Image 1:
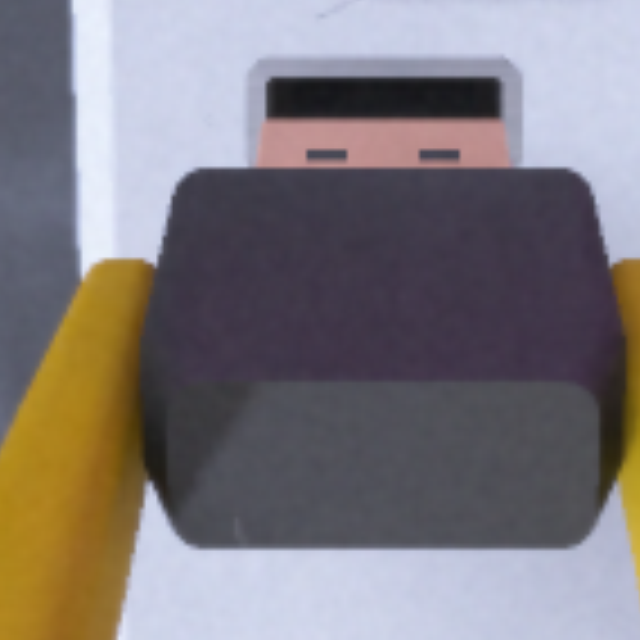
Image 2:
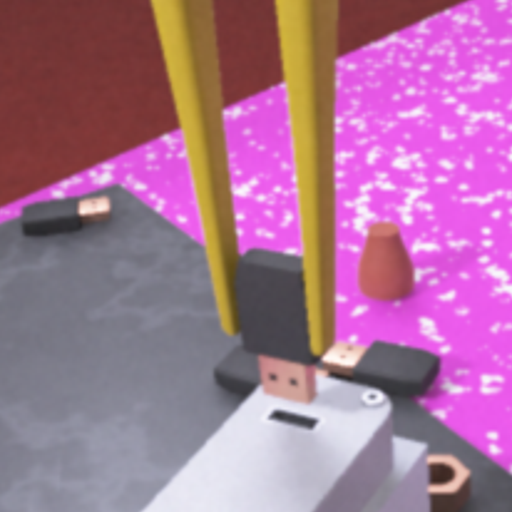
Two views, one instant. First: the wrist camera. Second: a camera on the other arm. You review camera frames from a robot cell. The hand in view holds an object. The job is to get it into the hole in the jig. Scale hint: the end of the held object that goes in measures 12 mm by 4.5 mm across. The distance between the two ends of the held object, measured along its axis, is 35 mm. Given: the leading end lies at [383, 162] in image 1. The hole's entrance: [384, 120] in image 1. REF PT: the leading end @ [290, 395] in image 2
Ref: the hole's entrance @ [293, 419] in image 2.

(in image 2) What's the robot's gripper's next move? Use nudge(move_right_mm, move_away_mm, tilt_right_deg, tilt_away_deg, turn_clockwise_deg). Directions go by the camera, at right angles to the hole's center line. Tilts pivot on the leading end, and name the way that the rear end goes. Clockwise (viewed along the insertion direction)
nudge(0.1, 0.0, 0, 0, 0)

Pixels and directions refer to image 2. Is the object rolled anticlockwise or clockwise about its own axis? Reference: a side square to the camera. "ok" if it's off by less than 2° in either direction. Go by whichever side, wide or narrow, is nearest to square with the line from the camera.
Clockwise
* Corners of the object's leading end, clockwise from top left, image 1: [260, 118], [505, 118], [504, 205], [261, 205]
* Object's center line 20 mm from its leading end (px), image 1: [383, 312]
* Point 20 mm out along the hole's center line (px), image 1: [383, 255]
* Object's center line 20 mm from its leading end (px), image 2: [282, 320]
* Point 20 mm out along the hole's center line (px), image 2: [285, 346]
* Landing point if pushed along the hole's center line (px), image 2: [293, 419]
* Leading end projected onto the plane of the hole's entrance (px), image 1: [383, 120]
